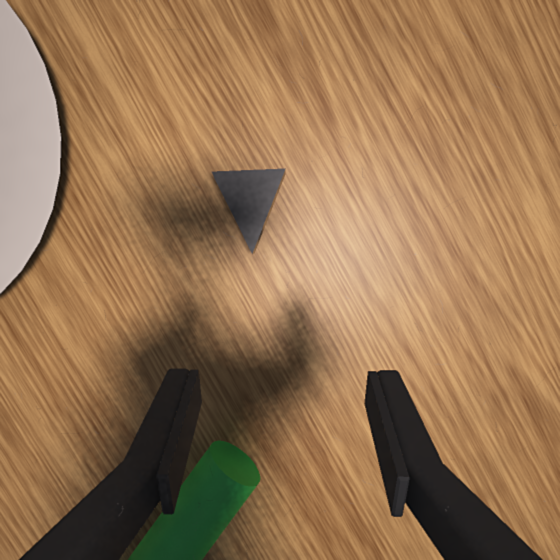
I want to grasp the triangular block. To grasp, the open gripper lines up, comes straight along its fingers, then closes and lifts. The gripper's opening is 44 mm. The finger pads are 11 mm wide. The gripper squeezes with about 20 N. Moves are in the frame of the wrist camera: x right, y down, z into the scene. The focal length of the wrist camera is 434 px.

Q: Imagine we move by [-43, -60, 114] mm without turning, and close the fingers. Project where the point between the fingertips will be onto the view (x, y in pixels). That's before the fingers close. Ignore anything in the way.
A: [200, 220]

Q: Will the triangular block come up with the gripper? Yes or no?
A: No

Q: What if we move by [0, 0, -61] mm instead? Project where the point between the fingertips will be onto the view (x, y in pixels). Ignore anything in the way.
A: [286, 505]

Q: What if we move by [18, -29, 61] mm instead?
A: [325, 277]

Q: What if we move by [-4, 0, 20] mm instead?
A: [268, 372]

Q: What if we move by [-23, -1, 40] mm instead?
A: [218, 357]

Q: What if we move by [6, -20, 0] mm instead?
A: [307, 309]

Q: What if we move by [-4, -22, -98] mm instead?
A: [196, 429]

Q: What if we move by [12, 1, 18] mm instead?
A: [320, 376]

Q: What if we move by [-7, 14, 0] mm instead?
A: [257, 438]
